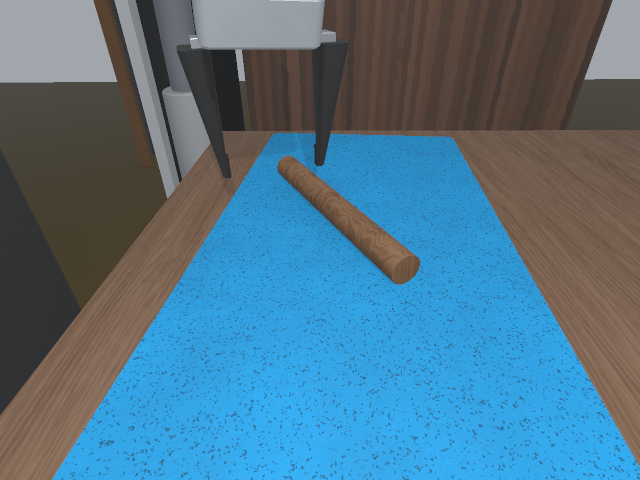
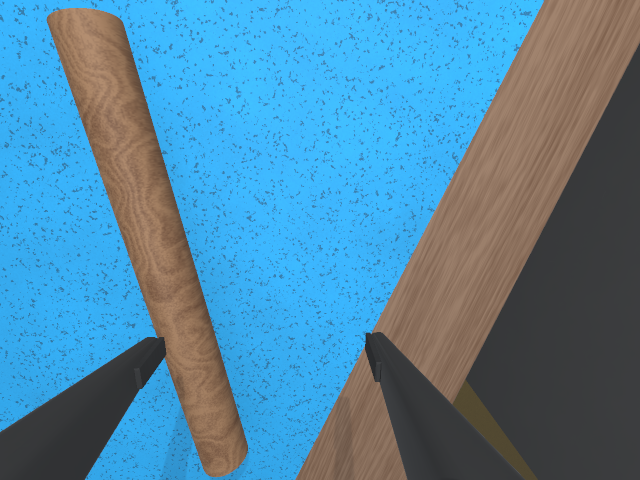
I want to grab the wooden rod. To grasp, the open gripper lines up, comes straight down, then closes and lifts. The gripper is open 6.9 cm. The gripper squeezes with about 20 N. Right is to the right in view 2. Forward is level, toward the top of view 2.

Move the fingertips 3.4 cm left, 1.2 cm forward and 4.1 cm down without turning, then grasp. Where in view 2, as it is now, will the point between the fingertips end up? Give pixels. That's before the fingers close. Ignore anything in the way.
[202, 271]

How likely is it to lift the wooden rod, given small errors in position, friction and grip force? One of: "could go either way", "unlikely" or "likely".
likely
